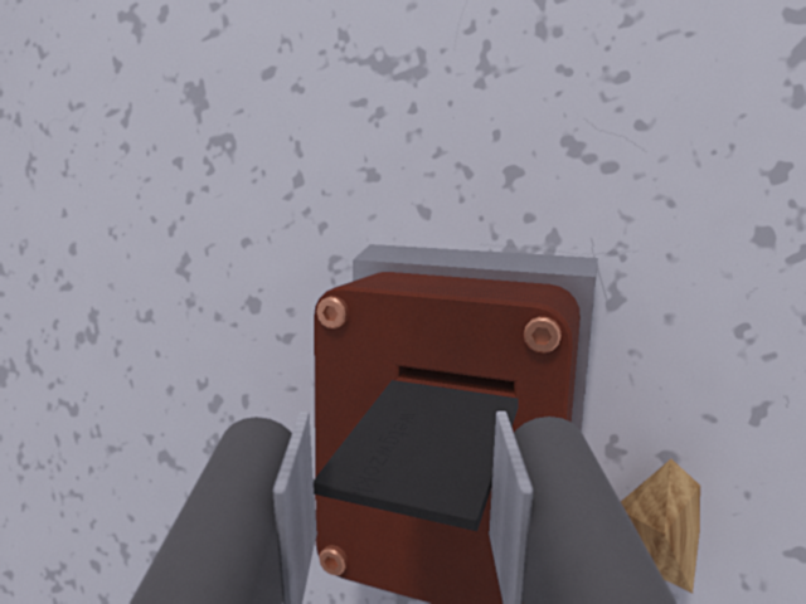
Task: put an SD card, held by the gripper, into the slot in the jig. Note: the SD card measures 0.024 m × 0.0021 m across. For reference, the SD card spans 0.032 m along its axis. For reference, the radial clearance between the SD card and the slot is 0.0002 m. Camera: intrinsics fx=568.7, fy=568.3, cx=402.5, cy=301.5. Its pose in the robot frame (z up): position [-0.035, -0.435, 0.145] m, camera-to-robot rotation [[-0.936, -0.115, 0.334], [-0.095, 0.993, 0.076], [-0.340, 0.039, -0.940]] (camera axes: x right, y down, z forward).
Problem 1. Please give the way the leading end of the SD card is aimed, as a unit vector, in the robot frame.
[0.01, -0.30, -0.95]
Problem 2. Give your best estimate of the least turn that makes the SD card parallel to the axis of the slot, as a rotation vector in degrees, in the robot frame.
[10, 0, 0]
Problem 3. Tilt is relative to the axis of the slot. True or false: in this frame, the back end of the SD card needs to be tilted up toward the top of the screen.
True
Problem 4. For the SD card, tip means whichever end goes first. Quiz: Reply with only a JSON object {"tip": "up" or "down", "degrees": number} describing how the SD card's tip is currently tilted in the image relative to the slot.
{"tip": "up", "degrees": 10}
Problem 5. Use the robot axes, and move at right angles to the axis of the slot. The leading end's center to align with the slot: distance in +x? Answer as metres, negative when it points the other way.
0.0026
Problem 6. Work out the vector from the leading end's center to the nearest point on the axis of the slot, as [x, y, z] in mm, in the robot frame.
[2.6, 1.2, -0.2]
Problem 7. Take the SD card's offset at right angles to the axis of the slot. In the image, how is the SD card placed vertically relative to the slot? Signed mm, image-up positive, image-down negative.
+1.1 mm
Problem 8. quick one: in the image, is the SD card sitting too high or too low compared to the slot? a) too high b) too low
a
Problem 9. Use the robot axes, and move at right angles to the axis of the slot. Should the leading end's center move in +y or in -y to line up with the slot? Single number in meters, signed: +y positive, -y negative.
0.0012
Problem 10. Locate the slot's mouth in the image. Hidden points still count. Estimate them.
[453, 380]
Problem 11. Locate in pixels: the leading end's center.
[453, 393]
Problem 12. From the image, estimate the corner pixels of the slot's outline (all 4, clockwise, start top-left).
[397, 366], [514, 382], [513, 394], [397, 378]
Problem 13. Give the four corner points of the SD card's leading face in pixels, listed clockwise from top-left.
[392, 379], [518, 397], [518, 408], [392, 389]
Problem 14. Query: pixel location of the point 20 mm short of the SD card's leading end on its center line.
[418, 455]
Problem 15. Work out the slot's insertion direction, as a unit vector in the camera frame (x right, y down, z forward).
[0.35, -0.18, 0.92]
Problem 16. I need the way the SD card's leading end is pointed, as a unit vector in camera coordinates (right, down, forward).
[0.34, -0.34, 0.88]
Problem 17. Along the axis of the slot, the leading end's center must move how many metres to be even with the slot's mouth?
0.0104 m
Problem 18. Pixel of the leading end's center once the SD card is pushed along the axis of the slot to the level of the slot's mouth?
[466, 376]
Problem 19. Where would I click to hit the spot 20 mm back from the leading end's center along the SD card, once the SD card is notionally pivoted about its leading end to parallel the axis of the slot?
[418, 436]
